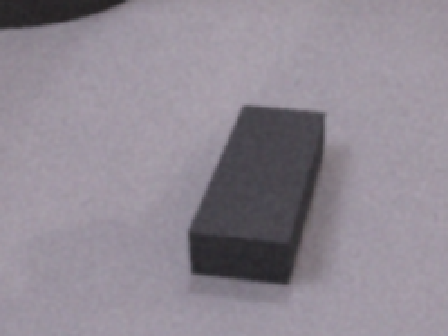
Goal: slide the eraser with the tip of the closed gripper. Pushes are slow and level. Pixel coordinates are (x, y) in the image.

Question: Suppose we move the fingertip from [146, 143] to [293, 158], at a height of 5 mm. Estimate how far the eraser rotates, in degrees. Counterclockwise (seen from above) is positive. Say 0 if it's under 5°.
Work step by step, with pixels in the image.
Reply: In the image, it goes mostly right.
The center of mass is at [264, 186].
The push's line passes above the center of mass.
Pushing right, above the center of mass, turns it clockwise.
Answer: -40
